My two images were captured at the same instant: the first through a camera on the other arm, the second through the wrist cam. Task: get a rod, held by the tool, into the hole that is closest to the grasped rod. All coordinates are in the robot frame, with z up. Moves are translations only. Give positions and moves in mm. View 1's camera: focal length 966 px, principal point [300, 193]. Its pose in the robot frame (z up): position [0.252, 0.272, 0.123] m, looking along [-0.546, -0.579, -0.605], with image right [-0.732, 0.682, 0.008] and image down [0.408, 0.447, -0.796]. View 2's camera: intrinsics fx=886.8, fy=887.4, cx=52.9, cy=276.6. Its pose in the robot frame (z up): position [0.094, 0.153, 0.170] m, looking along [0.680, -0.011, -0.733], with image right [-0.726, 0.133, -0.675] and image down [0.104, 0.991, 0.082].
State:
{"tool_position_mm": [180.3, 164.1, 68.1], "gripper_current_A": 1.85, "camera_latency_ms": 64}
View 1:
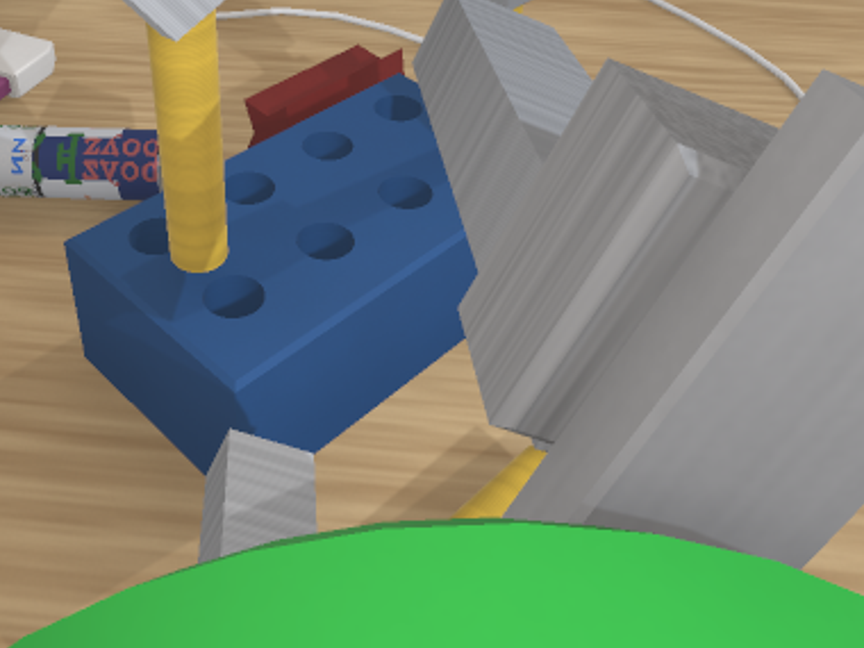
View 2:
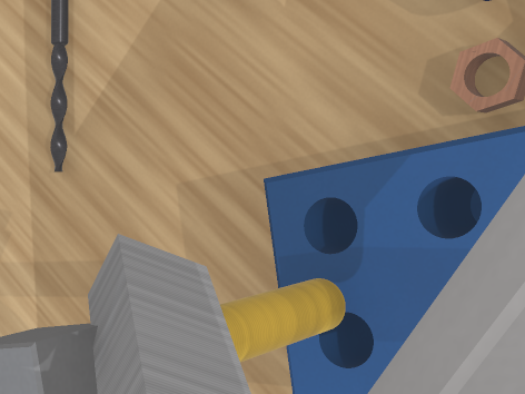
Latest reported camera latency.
64 ms

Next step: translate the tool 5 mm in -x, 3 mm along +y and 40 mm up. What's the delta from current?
[-5.0, 3.0, 40.0]

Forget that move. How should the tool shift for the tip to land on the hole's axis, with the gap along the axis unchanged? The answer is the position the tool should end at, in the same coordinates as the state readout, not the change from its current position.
[179.0, 172.0, 68.1]
